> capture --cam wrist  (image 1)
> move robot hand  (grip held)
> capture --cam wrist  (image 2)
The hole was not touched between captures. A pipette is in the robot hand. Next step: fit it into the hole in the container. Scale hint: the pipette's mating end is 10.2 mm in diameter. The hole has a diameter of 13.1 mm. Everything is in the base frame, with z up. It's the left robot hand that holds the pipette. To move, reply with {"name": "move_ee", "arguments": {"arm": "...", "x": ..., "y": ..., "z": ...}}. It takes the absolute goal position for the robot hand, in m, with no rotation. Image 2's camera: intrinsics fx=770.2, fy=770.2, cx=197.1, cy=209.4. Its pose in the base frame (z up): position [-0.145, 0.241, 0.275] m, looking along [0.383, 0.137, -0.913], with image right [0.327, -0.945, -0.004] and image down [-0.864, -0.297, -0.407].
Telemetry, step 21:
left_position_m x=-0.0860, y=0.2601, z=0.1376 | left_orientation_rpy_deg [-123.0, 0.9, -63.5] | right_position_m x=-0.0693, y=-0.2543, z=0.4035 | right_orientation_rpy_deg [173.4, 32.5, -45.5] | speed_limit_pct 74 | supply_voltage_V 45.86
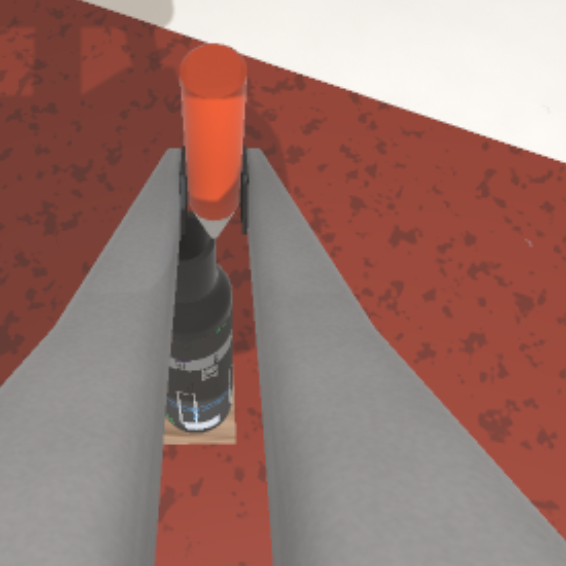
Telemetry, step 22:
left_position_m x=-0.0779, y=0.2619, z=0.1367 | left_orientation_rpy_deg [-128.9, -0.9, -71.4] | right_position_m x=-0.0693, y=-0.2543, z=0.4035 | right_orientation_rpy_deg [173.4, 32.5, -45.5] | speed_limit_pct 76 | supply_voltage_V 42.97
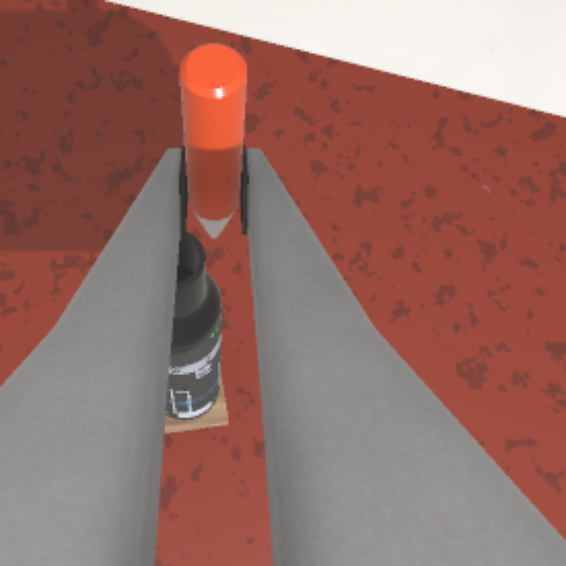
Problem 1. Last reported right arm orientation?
[173.4, 32.5, -45.5]
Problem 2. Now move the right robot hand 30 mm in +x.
{"name": "move_ee", "arguments": {"arm": "right", "x": -0.0393, "y": -0.2543, "z": 0.4035}}
